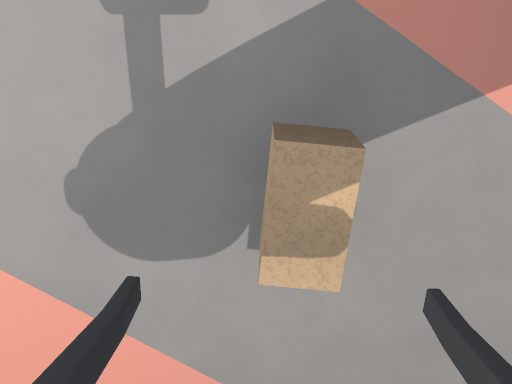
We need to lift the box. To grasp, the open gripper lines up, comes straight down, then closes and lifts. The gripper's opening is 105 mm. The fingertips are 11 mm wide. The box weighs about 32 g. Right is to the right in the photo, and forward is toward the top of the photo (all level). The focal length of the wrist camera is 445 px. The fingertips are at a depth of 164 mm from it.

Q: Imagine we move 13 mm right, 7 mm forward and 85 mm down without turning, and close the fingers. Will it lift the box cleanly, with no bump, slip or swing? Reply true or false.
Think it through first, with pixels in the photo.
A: Open fingertips: (205, 192) and (398, 200)
Their height above the table: 11 mm
Way in: clear.
The fingers overlap it by 30 mm from their tips.
Width at the pads: 41 mm
Once gripped, the pads press on it head-on.
Weight: about 32 g
Center of mass: (305, 205), 1 mm horizontally from the middle of where it's gripped
The pads can hold that.
Answer: true
